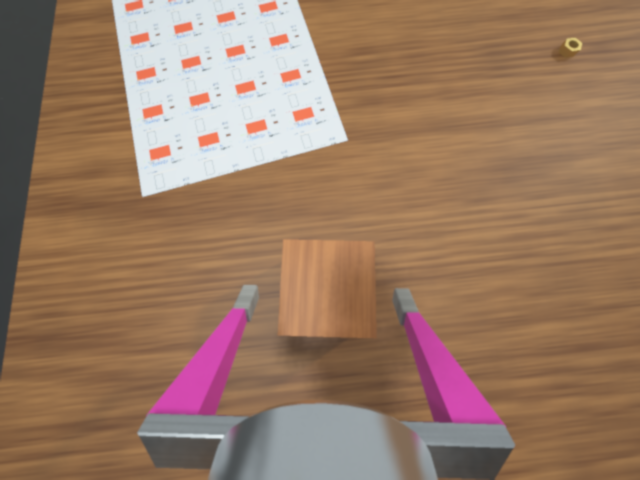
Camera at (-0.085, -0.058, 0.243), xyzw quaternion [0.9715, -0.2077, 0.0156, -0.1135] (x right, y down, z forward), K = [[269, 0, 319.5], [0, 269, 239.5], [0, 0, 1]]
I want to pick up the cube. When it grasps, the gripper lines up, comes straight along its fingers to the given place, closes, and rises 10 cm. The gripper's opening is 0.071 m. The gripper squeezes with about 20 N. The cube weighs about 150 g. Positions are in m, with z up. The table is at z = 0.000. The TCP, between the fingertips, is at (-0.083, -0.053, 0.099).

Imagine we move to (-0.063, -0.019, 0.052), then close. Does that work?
Yes.
